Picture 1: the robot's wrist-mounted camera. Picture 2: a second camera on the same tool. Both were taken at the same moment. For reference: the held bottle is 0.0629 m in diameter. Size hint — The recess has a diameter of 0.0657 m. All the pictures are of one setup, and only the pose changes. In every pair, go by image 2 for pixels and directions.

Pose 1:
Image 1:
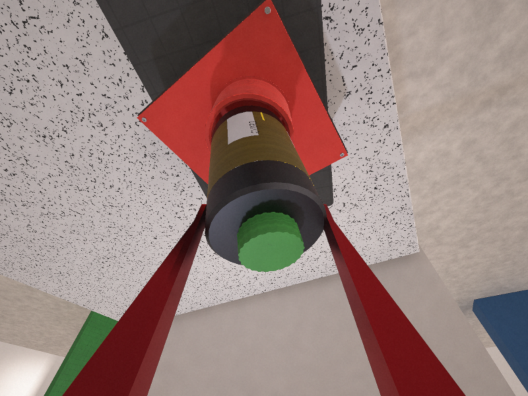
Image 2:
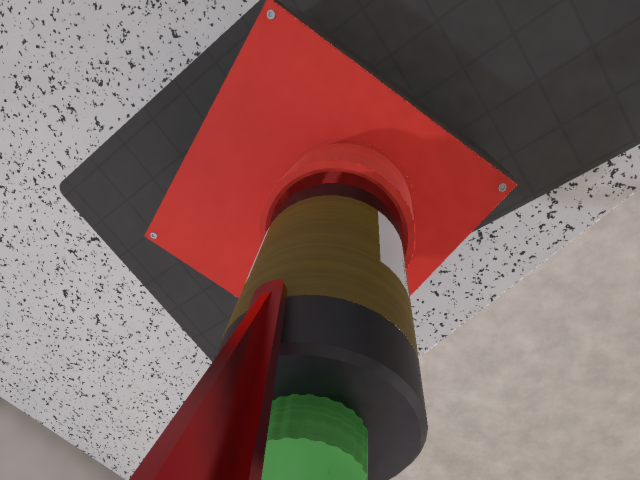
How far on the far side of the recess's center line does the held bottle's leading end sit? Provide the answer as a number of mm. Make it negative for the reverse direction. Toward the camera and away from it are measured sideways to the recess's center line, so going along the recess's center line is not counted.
0.1
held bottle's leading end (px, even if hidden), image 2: [334, 242]
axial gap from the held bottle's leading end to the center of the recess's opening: 4.3 mm

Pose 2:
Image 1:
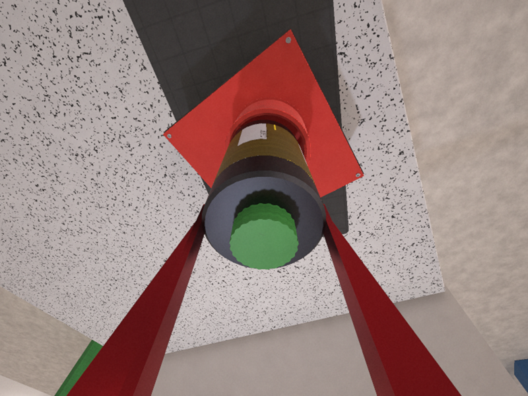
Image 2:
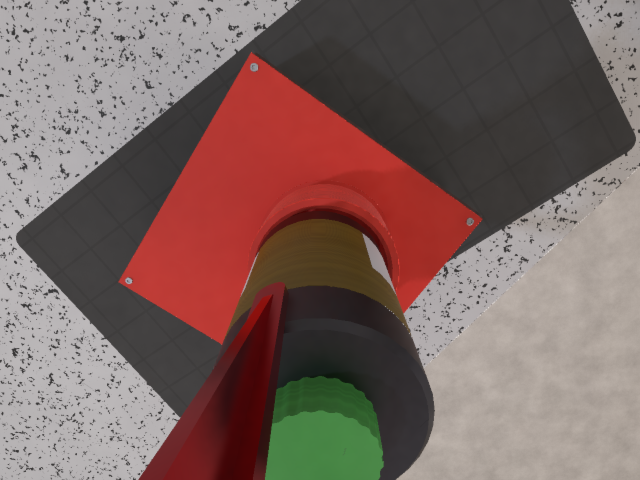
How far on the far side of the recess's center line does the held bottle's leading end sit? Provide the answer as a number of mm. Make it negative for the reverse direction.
-2.1
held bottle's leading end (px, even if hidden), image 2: [319, 271]
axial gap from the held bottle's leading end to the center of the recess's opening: 2.6 mm

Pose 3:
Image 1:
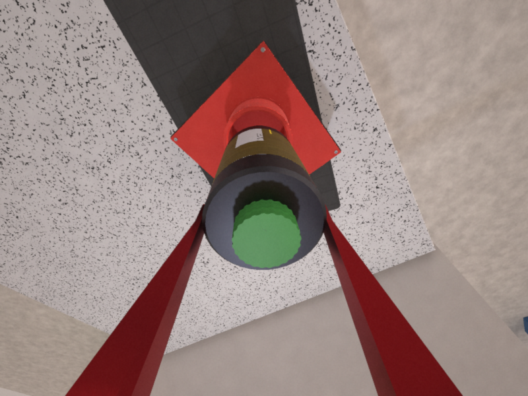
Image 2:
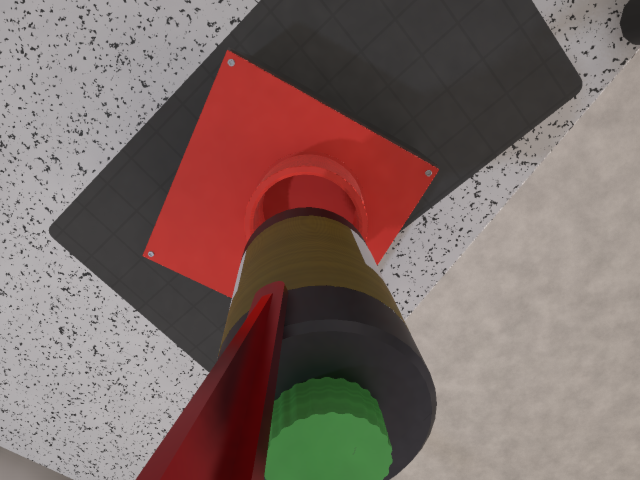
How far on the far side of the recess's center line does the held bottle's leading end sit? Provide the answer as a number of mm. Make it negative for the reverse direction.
0.9
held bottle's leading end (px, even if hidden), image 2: [306, 267]
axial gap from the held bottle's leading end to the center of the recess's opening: 55.4 mm
